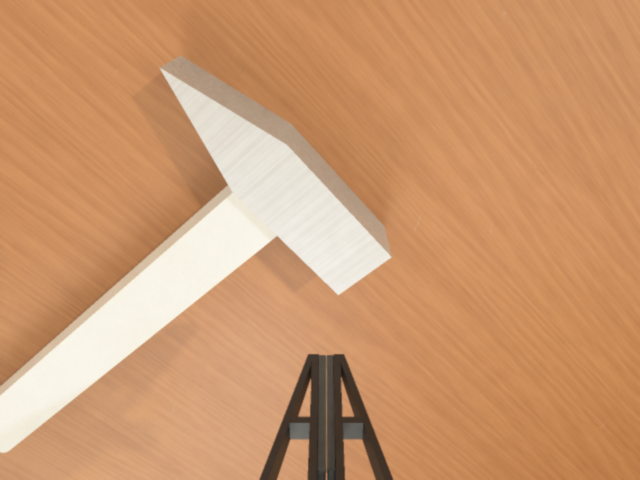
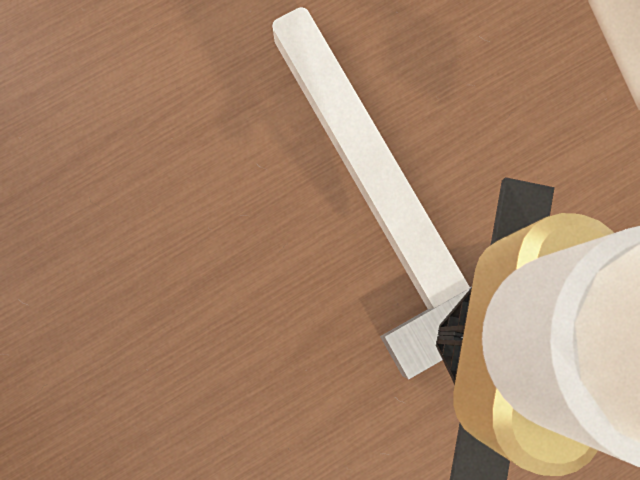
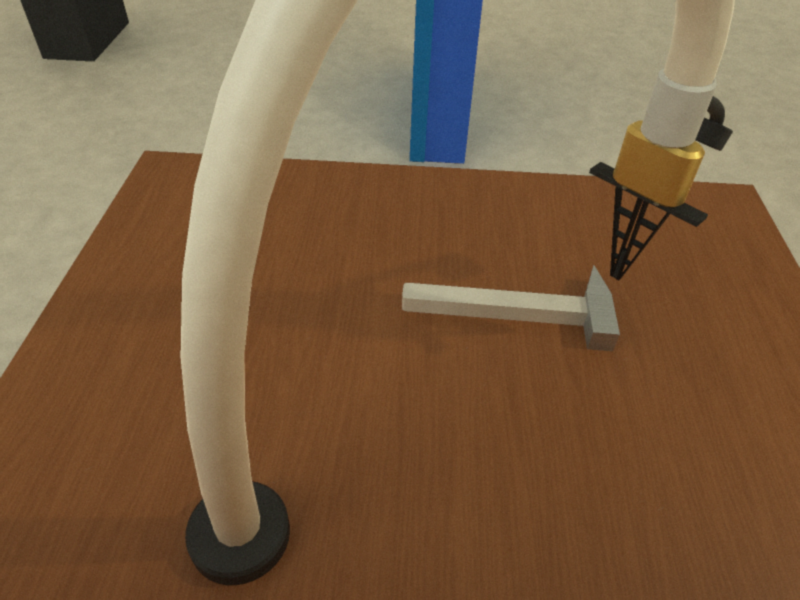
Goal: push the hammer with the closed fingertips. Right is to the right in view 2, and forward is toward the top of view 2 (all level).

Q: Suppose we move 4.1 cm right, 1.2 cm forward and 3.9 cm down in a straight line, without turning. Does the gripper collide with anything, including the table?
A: No.
